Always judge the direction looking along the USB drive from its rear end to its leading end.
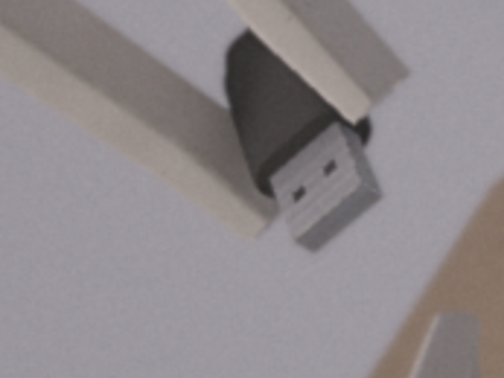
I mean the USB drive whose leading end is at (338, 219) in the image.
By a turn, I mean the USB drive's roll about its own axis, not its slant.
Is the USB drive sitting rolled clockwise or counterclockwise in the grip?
counterclockwise
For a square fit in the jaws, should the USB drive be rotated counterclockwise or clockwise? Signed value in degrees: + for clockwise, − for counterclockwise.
+10
